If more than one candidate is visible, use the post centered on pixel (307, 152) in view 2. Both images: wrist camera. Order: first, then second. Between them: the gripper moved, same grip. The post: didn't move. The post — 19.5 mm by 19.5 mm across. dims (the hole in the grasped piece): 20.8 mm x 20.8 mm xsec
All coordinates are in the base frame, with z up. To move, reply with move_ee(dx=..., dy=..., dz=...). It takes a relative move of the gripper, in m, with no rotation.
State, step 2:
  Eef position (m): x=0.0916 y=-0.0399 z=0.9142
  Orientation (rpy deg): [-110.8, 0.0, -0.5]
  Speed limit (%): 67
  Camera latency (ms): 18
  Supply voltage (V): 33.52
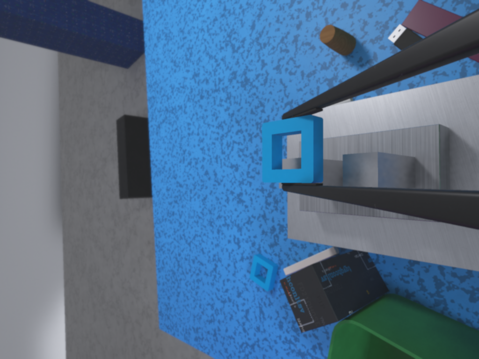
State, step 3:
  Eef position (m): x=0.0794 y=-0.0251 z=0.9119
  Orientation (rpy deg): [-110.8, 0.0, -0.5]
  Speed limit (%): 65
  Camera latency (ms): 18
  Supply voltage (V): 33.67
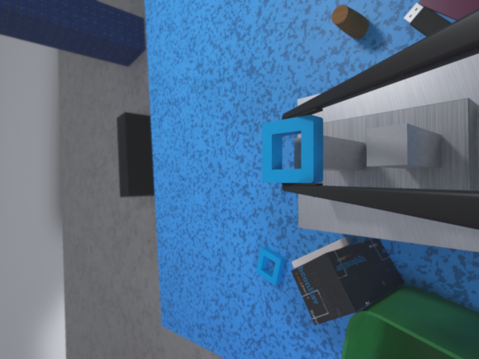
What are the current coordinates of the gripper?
x=0.0794 y=-0.0251 z=0.9119
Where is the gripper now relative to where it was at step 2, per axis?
x=-0.0122 y=0.0148 z=-0.0023
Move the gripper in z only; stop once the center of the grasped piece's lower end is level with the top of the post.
move_ee(dx=0.0000, dy=0.0000, dz=-0.0092)
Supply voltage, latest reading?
33.67 V
